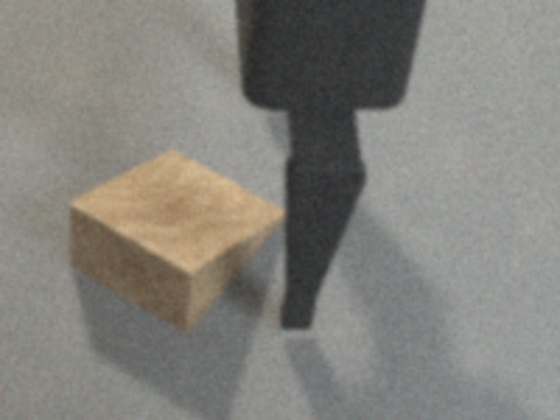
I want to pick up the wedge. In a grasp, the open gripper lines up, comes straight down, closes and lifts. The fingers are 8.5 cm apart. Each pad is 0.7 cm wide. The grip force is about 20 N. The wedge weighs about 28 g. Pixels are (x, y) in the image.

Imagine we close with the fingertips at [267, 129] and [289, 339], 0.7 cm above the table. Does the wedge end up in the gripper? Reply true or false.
false
